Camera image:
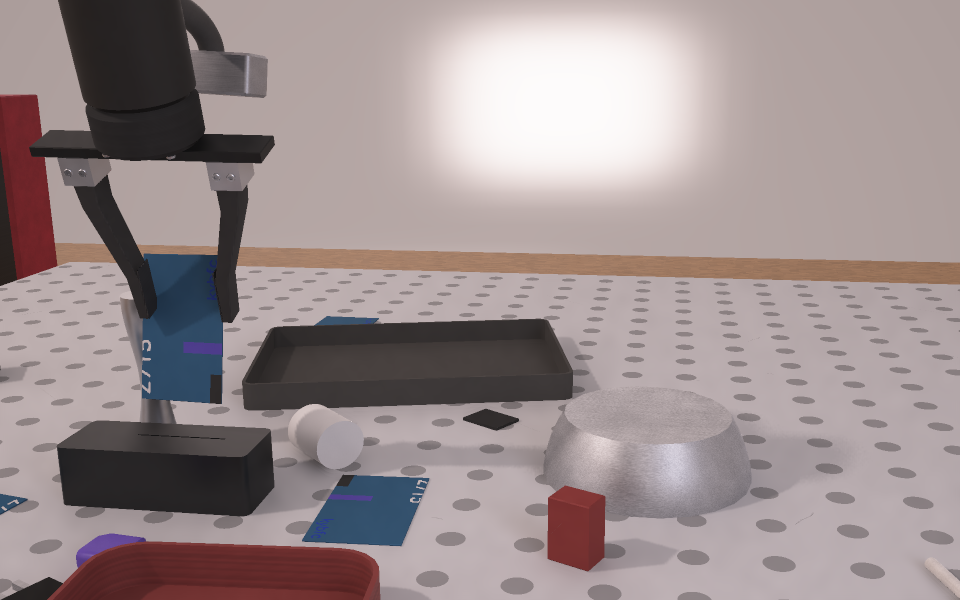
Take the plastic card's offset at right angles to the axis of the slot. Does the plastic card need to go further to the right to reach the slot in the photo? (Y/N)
N
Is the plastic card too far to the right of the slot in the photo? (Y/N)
Y
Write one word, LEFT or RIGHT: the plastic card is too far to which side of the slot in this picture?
RIGHT
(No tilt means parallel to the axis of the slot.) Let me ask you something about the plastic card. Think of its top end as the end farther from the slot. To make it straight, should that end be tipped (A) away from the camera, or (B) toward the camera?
B
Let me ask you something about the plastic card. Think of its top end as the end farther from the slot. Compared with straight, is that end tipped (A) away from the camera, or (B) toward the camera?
A
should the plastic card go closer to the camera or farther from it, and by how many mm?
closer to the camera, 3.9 mm
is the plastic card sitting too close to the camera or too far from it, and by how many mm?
too far from the camera, 3.9 mm
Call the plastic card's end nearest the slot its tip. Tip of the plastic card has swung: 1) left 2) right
1
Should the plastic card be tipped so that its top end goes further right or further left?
left
